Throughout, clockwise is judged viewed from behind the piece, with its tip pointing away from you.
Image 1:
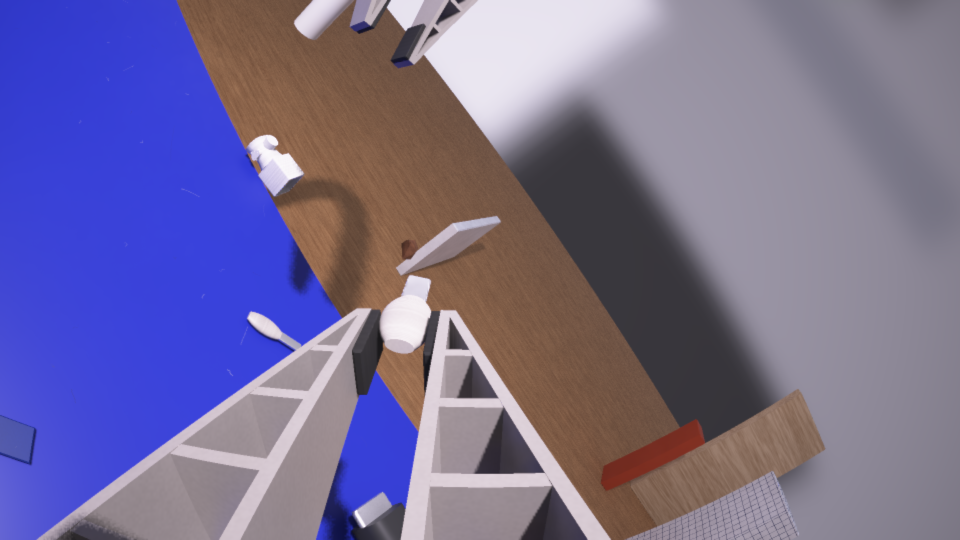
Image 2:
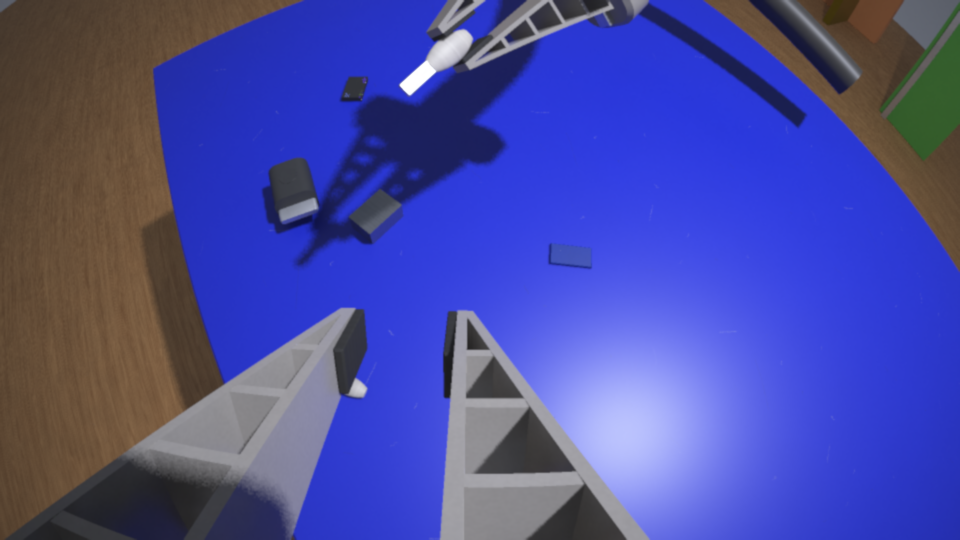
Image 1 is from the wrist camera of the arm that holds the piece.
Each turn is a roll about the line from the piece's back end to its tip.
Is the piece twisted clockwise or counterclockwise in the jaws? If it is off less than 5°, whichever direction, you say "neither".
clockwise
